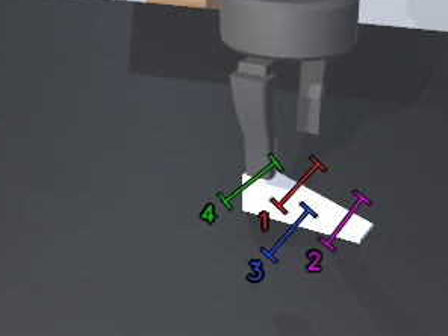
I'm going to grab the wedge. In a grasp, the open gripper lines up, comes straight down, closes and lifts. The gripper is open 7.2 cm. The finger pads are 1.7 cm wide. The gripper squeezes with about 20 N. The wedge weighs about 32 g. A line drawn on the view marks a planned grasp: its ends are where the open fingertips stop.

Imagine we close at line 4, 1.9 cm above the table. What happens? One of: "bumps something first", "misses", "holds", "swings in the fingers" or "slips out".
holds
